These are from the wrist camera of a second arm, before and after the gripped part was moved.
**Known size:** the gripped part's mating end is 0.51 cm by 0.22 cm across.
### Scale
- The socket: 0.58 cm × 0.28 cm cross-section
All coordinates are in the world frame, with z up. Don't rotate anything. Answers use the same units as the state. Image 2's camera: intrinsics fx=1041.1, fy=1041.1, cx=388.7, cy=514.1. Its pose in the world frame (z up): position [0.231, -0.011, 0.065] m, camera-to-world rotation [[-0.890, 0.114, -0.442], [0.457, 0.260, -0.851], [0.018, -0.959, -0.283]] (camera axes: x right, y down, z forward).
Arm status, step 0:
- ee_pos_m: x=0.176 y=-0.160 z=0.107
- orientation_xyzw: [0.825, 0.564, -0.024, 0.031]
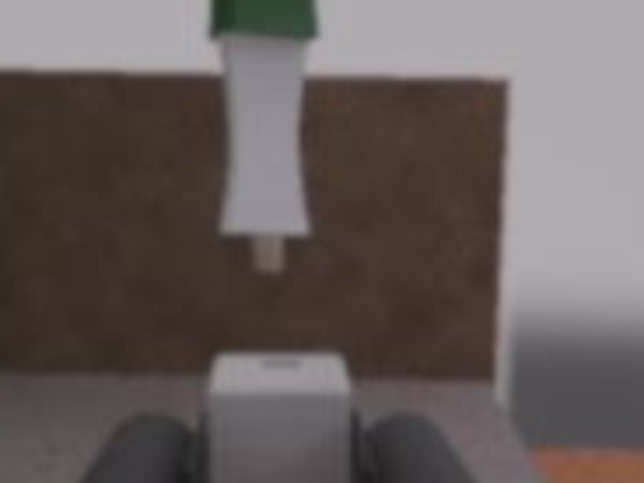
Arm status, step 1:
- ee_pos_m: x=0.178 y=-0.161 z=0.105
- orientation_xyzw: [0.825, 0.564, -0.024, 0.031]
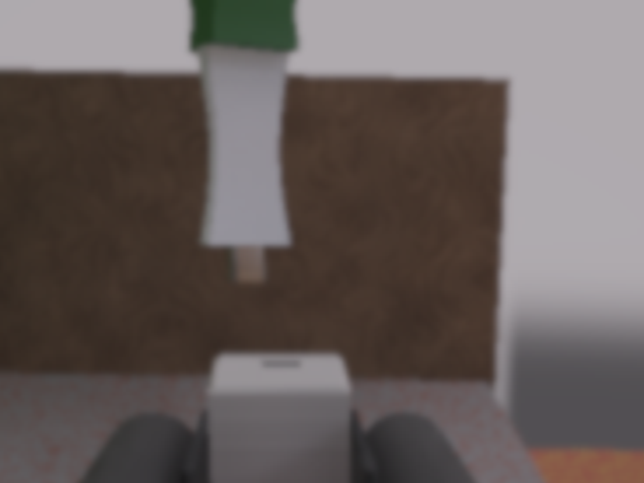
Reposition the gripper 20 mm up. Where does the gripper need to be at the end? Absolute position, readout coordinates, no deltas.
x=0.178 y=-0.161 z=0.125
